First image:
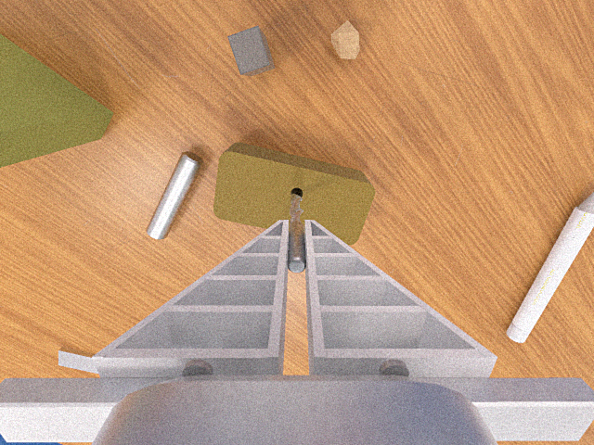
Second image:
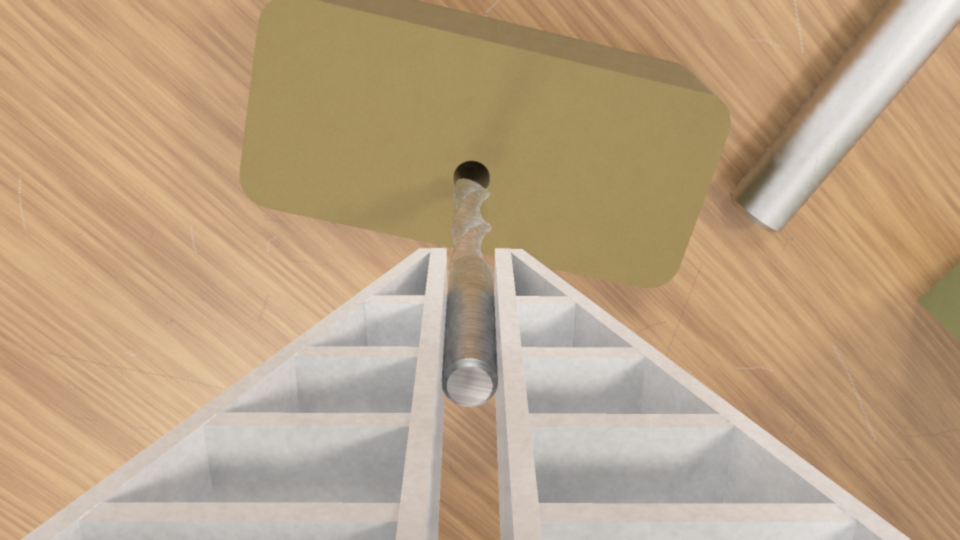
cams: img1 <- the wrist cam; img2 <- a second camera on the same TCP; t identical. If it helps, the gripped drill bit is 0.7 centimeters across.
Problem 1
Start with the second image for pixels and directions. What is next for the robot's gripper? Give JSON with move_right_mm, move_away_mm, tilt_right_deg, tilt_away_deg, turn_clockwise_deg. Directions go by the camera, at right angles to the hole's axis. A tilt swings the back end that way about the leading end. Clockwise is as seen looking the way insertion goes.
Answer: {"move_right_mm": -0.1, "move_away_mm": 0.0, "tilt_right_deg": 0, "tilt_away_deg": 0, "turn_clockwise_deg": 0}
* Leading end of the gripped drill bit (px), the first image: (296, 197)
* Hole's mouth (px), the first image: (296, 193)
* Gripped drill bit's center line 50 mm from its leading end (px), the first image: (296, 238)
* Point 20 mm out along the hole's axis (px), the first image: (296, 206)
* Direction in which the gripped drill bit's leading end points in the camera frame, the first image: [-0.01, -0.44, 0.90]
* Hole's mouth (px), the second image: (471, 178)
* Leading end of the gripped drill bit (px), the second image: (472, 189)
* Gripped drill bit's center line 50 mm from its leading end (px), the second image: (470, 306)
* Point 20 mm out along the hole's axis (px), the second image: (471, 214)
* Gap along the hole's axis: 6.5 mm
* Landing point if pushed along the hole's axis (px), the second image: (472, 178)
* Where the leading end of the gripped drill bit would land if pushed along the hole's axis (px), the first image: (296, 193)
